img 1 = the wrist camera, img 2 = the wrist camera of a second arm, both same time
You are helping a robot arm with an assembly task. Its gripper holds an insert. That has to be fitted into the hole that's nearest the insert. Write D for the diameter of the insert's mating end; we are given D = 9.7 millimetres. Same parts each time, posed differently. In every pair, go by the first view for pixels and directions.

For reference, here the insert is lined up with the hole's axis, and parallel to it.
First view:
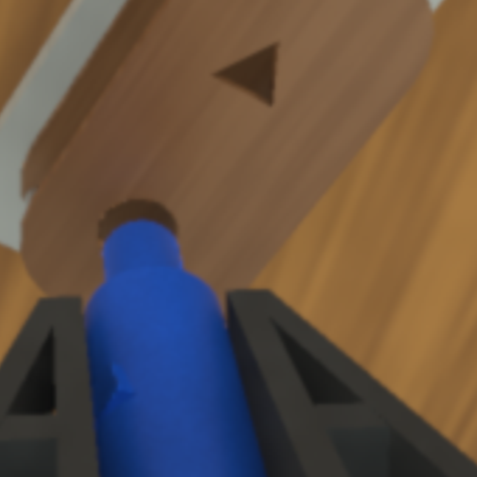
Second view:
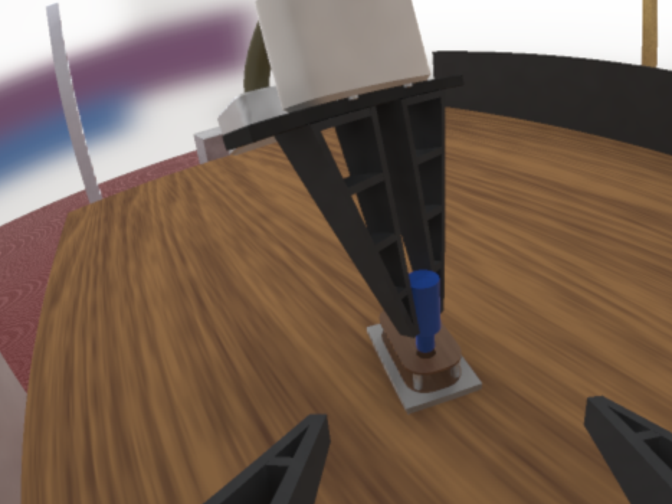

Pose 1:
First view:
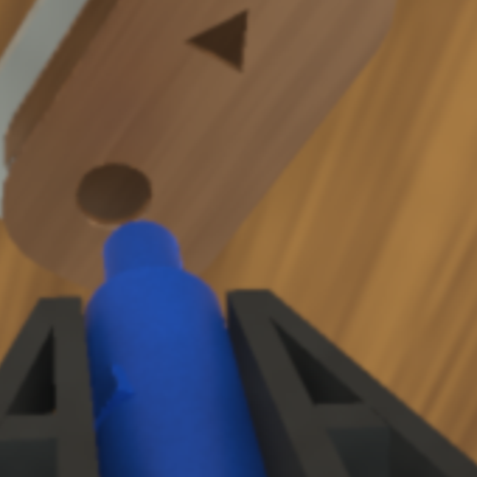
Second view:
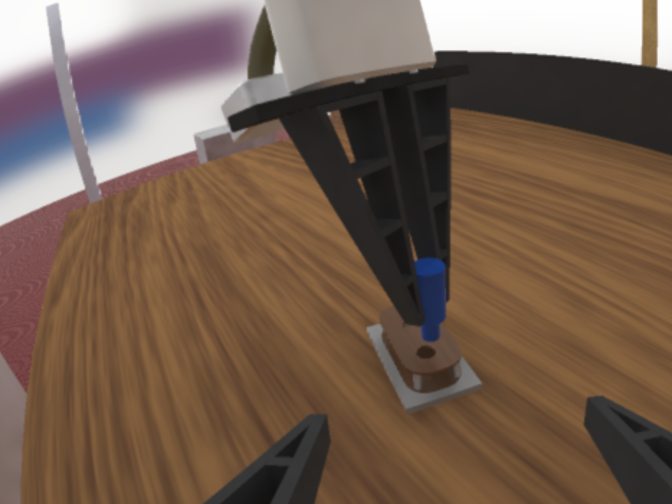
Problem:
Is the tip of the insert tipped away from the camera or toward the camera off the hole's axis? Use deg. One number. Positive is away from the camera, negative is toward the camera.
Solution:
0.0

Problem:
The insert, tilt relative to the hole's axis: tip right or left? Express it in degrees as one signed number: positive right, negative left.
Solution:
0.0

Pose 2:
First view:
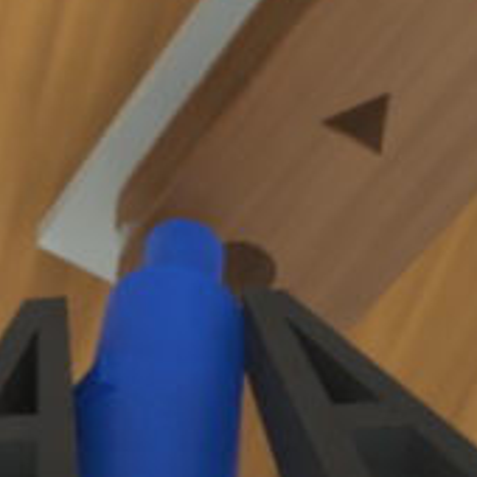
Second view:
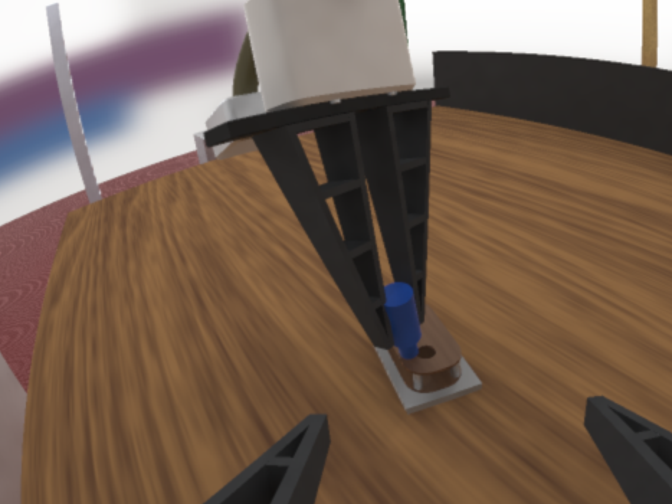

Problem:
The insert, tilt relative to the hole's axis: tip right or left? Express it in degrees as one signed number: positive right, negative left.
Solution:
9.8
